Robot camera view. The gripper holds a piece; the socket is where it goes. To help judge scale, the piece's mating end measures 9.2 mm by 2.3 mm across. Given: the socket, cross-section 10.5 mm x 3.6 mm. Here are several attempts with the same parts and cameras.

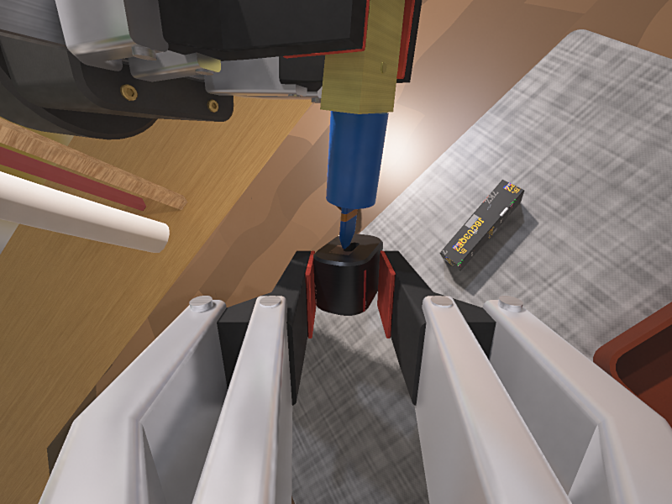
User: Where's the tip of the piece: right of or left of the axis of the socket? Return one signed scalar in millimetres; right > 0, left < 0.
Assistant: -2
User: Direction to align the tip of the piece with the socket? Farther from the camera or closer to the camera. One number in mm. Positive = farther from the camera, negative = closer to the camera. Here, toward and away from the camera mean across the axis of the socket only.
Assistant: +1
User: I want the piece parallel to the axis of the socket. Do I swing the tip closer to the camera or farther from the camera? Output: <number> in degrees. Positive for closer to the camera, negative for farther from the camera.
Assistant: +10
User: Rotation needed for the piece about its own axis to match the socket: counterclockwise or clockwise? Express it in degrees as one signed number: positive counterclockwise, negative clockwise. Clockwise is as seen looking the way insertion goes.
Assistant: +8
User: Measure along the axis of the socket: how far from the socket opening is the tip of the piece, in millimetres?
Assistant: 0 mm

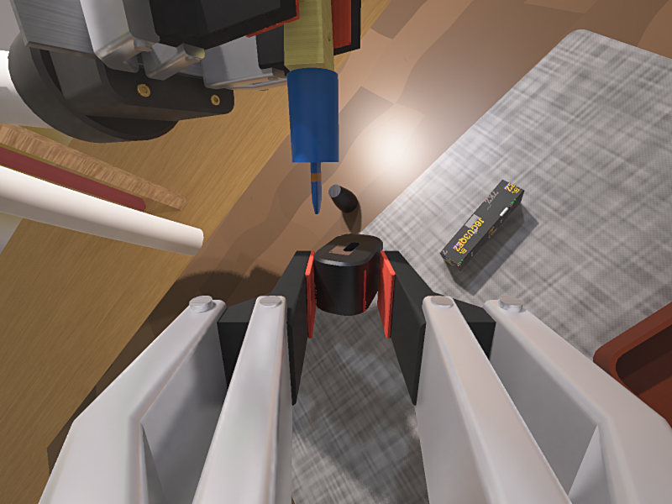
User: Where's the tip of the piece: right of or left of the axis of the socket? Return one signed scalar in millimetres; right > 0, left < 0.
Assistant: -12
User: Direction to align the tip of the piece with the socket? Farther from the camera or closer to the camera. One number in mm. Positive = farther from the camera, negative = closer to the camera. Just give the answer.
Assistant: -5
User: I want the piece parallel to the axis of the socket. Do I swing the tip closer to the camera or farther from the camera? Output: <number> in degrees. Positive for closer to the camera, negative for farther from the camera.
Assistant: -2
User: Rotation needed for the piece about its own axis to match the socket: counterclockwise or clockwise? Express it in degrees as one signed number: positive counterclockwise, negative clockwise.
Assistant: -15
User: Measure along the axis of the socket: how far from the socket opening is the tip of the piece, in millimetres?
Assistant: 12 mm

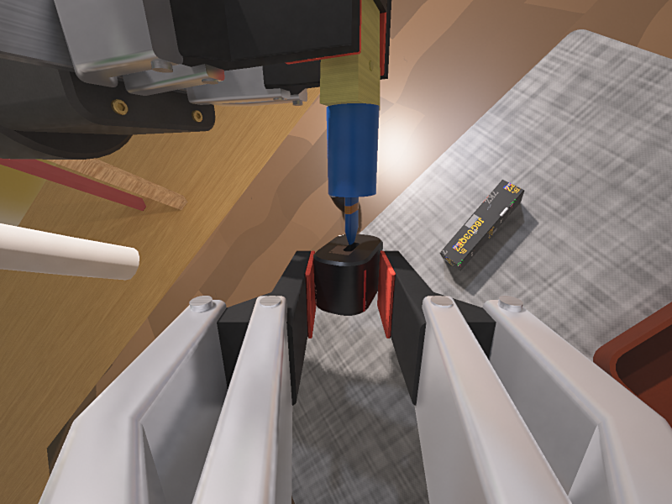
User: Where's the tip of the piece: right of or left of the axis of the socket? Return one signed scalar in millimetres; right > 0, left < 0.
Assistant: 0
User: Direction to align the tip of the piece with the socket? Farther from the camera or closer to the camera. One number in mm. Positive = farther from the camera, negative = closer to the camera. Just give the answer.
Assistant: 0
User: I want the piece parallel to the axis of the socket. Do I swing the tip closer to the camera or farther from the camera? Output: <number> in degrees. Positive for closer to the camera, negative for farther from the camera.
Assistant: 0
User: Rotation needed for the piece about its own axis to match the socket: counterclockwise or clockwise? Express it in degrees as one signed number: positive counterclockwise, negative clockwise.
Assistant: 0
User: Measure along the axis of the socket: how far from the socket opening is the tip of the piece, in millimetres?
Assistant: 2 mm

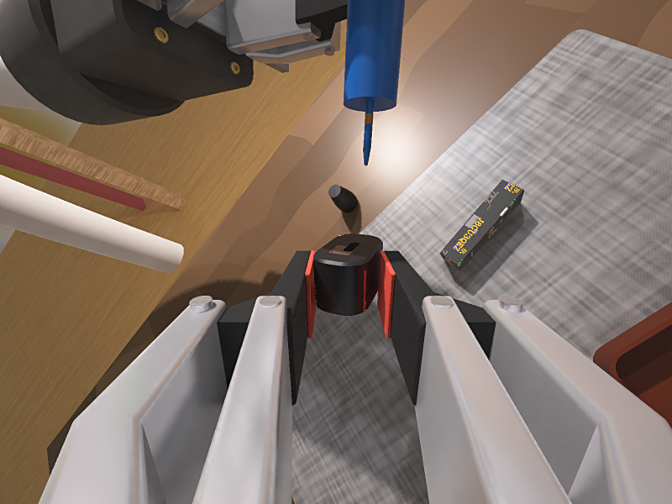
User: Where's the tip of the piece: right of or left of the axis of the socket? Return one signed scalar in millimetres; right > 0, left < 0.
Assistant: +4
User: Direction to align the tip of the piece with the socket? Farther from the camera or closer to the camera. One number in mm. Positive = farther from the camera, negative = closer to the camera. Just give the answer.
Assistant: +1
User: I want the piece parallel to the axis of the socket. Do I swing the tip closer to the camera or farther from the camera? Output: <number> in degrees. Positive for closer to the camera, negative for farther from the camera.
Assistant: -7
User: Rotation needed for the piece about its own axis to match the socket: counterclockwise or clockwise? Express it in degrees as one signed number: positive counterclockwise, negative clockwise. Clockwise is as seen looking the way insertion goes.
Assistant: -19
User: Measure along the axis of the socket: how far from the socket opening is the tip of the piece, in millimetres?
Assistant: 29 mm

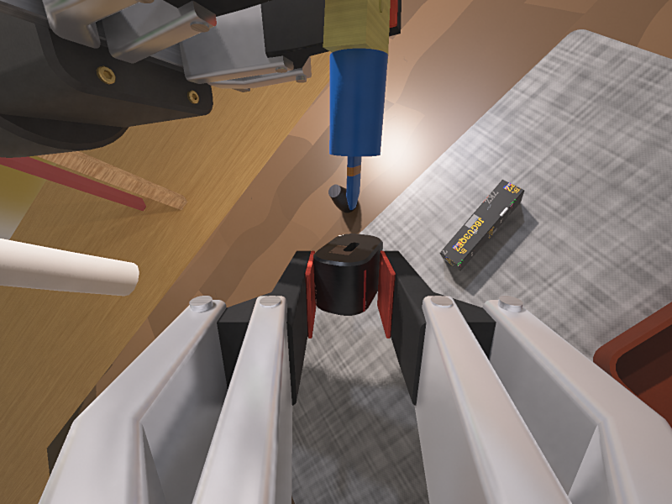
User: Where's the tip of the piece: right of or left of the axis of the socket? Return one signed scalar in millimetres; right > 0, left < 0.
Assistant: 0
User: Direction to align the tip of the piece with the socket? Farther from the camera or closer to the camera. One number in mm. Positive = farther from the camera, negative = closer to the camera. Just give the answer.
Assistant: 0
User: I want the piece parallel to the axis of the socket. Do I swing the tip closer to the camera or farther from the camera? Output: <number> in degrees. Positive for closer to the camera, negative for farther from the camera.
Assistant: +4
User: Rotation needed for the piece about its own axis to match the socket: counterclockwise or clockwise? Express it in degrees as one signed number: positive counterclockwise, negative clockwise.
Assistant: 0
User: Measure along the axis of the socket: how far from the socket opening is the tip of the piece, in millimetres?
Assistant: 14 mm

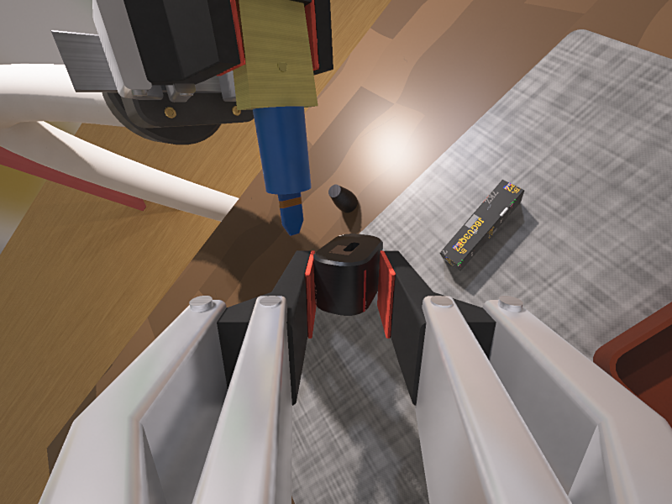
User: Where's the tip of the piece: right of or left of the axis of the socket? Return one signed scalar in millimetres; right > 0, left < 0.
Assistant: -21
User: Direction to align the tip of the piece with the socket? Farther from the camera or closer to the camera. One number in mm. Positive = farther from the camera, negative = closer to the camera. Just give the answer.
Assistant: -10
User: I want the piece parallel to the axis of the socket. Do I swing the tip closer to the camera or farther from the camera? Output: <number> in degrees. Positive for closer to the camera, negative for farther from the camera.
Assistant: +5
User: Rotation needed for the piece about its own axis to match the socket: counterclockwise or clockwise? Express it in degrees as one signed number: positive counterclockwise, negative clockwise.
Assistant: +29
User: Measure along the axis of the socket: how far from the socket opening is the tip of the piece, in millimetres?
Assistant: 2 mm
